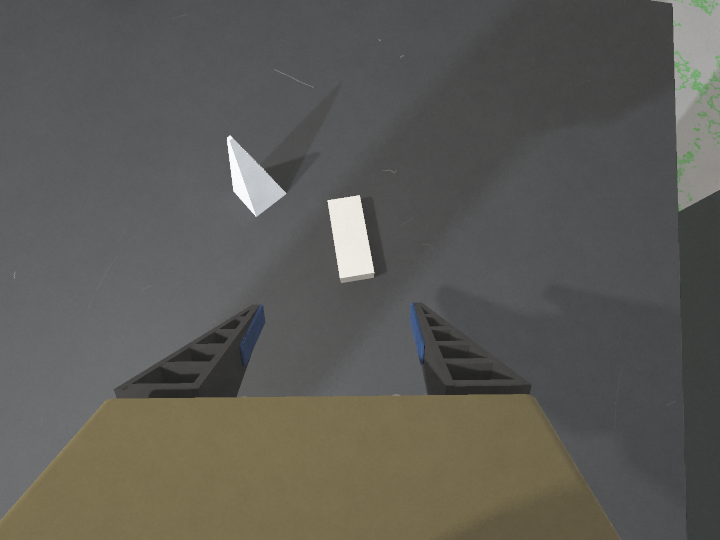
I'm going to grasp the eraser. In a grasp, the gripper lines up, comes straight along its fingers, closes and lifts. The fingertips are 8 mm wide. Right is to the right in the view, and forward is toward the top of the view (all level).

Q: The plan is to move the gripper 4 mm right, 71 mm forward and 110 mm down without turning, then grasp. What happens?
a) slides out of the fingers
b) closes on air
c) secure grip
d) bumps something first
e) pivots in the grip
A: c

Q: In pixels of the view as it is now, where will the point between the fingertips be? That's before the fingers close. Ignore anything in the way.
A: (354, 242)
